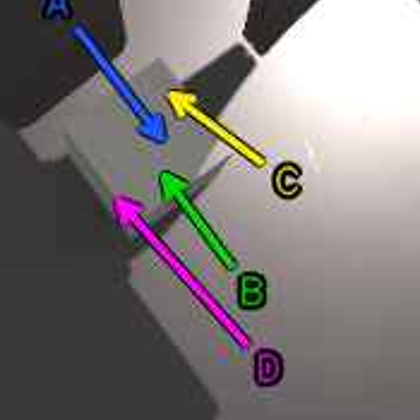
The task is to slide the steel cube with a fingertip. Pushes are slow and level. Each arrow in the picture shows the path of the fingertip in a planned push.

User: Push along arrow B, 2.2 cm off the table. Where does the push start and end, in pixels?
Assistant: From (231, 265) to (165, 176)

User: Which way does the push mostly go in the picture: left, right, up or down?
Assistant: up

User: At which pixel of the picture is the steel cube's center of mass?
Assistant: (144, 152)

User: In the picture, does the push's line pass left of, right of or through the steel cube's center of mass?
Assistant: Through it

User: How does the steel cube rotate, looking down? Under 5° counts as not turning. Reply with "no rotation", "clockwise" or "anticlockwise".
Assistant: no rotation
